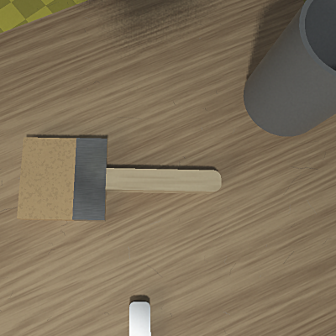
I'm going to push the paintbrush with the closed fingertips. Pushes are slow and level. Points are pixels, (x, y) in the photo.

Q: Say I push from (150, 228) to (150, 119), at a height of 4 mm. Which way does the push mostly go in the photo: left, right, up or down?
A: up

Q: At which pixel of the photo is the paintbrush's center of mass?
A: (95, 179)

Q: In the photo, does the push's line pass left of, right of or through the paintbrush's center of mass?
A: Right of it

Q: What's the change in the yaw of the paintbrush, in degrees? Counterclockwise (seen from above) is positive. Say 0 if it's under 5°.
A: 44
